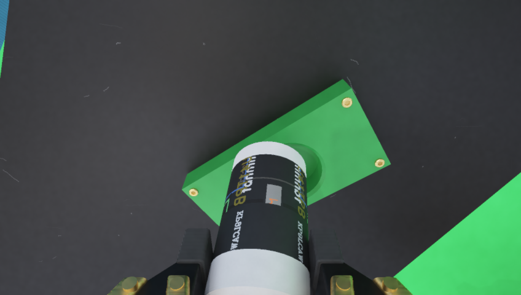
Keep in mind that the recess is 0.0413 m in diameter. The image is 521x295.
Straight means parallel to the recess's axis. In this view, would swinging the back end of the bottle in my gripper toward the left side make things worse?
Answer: Yes
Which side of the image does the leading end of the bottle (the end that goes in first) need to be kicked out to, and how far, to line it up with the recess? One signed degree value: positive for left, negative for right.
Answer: 8°
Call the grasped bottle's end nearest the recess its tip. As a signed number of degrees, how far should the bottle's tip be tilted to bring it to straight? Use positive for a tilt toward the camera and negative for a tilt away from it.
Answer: -12°
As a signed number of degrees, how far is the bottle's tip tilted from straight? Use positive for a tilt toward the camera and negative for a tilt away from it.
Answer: +12°
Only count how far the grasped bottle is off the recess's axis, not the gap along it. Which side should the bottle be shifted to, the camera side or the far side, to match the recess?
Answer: The far side, 18.5 mm.
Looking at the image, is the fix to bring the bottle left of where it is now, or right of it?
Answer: The fix is to bring it right.
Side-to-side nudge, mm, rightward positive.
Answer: 10.8 mm
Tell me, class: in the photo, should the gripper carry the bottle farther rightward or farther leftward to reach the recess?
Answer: It should carry it farther rightward.
